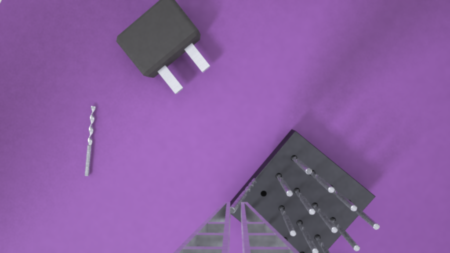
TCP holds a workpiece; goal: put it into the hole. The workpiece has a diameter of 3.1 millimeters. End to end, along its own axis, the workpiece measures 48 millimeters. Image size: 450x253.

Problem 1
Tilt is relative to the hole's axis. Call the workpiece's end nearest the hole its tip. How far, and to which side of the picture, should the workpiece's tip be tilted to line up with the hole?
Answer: 17° to the left
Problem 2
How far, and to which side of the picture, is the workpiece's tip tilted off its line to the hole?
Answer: 17° to the right
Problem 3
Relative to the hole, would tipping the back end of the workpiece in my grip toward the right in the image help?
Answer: Yes
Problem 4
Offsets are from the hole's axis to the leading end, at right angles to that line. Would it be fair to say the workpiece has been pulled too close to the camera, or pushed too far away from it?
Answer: pulled
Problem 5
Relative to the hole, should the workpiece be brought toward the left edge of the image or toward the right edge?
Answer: It should be brought toward the right edge.
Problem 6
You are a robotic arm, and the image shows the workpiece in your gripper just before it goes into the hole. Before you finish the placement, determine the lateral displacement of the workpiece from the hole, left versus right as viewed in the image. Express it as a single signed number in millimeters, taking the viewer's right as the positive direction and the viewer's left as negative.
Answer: -2.9 mm
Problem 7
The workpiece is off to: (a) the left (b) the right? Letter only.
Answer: a
